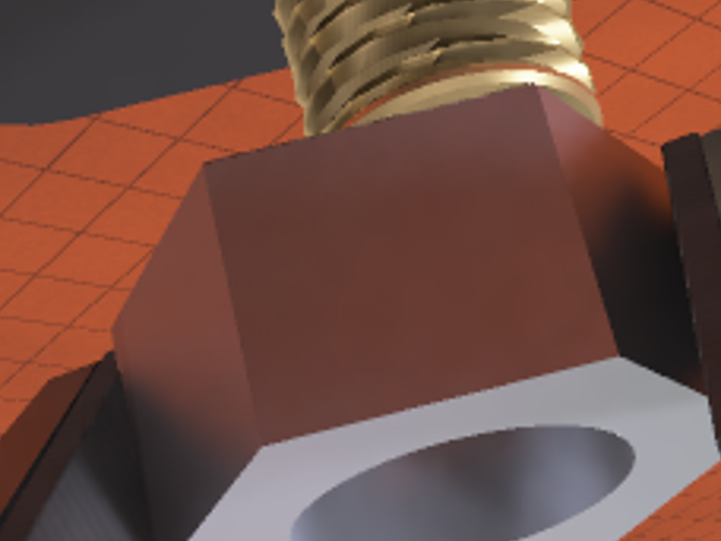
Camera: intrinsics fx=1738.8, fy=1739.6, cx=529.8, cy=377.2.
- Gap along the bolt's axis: 7 mm
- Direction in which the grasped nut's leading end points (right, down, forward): [-0.25, -0.89, 0.38]
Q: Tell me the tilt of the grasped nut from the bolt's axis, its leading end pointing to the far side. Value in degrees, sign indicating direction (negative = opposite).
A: 0.0
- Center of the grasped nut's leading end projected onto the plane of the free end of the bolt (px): x=375, y=154
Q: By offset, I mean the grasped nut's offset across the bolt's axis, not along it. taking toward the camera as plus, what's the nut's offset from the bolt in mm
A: +4 mm
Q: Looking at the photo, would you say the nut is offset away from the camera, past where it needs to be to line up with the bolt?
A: No
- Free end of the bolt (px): x=465, y=162
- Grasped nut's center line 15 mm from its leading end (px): x=456, y=471
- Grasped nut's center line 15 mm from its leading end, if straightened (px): x=456, y=471
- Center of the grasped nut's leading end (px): x=400, y=252
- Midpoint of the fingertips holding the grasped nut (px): x=428, y=324
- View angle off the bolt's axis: 60.4 deg
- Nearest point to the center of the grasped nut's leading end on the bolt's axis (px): x=491, y=257
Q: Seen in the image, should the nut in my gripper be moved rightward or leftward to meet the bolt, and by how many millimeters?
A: Rightward, 6 mm
